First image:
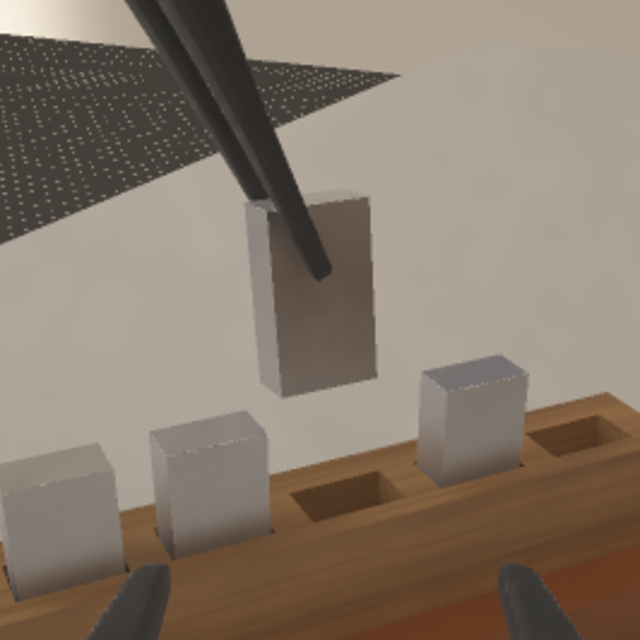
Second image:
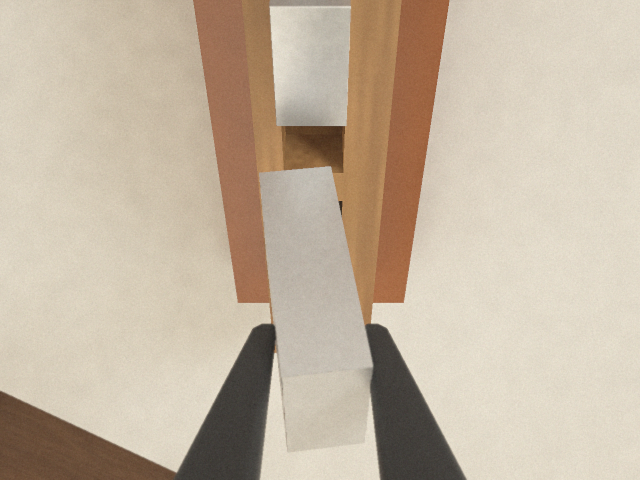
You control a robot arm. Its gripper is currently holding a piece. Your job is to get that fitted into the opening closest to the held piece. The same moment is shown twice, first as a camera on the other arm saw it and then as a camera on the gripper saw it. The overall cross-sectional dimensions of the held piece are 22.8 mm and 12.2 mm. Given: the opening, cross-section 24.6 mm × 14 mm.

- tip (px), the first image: [318, 380]
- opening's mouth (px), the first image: [347, 495]
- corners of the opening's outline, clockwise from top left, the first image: [288, 493], [379, 470], [406, 497], [313, 522]
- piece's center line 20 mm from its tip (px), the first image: [312, 291]
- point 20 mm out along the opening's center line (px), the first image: [348, 422]
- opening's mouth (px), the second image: [313, 132]
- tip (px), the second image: [296, 215]
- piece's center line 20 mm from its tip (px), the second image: [310, 304]
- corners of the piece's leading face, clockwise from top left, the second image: [258, 172], [330, 165], [329, 252], [266, 259]
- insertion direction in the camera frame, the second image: [0.00, -0.75, 0.66]
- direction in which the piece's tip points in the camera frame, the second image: [-0.13, -0.74, 0.66]
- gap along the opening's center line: 33.9 mm
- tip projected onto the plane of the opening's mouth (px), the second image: [300, 100]
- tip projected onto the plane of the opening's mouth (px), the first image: [319, 509]

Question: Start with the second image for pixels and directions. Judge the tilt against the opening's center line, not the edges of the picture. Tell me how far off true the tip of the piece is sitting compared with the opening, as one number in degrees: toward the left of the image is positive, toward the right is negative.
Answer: 8°

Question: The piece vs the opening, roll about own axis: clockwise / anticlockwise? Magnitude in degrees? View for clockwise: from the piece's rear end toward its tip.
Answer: 0°

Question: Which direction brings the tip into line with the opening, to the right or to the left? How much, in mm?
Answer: 3.0 mm right

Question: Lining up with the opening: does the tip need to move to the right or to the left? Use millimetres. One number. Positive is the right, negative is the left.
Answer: 3.0

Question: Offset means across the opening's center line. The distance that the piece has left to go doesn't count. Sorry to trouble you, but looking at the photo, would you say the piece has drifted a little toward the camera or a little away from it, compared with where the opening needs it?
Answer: toward

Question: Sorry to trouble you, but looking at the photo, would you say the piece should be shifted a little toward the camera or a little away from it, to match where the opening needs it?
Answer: away

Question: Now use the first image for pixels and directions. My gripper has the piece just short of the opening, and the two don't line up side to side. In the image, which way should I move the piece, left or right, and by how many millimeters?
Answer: Right, 6.7 mm

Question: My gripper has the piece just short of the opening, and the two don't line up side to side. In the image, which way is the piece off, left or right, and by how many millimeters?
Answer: Left, 6.7 mm

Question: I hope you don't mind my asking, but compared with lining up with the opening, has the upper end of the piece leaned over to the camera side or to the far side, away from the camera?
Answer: Far side

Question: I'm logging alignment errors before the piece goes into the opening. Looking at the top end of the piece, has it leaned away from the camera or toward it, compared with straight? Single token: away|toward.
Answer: away
